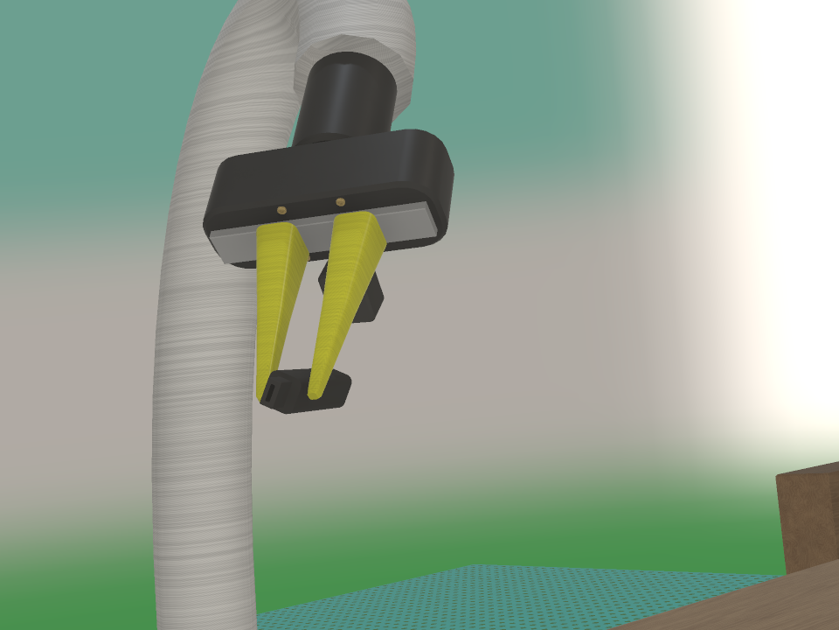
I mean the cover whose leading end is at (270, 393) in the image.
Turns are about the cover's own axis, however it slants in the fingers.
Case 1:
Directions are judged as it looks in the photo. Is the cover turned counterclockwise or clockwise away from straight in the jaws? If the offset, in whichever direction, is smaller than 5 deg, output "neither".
clockwise

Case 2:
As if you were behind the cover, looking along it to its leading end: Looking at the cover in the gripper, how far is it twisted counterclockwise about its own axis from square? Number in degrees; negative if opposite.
27.2

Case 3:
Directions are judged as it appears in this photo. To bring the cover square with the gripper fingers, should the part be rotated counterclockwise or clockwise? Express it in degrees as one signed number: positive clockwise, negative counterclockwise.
-27.2

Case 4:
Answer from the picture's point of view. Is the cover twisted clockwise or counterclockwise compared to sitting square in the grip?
clockwise
